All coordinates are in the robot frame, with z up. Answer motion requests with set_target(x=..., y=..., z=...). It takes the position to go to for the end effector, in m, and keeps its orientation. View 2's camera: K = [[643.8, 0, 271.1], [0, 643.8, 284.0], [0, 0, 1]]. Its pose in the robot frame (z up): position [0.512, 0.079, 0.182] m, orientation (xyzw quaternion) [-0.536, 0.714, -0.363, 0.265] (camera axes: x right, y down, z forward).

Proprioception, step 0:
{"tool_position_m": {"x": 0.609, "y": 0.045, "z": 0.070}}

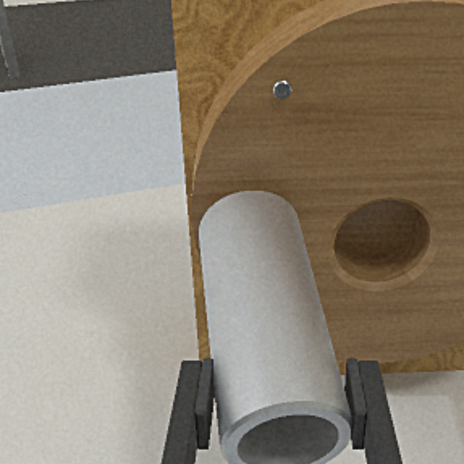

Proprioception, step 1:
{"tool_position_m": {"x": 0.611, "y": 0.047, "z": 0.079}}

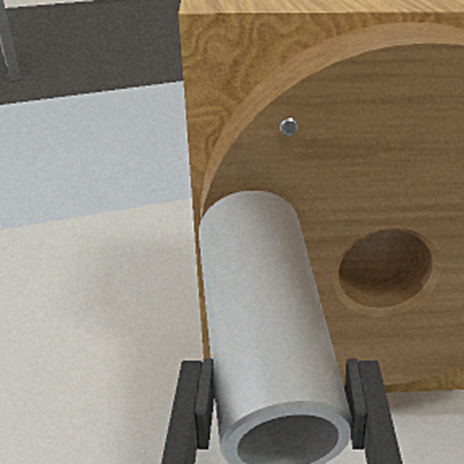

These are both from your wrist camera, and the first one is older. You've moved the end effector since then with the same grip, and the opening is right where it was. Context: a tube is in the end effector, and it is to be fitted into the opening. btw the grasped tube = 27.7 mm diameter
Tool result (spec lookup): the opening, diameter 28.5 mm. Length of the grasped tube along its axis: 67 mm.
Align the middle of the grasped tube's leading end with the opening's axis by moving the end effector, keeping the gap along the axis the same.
set_target(x=0.602, y=0.007, z=0.061)
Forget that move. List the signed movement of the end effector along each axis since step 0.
{"x": 0.002, "y": 0.002, "z": 0.009}
